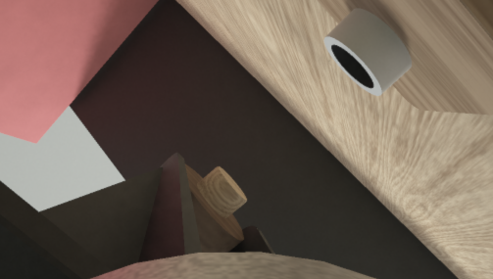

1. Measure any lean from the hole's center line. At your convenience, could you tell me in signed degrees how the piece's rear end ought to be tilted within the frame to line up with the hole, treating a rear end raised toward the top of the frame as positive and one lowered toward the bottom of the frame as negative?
-3.7°

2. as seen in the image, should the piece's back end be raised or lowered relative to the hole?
it should be lowered.

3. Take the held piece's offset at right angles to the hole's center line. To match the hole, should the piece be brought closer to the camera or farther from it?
Closer

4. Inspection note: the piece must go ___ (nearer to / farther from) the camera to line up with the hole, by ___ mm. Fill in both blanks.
Nearer to, 4 mm

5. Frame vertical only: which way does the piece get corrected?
Toward the top

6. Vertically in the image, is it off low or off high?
Low
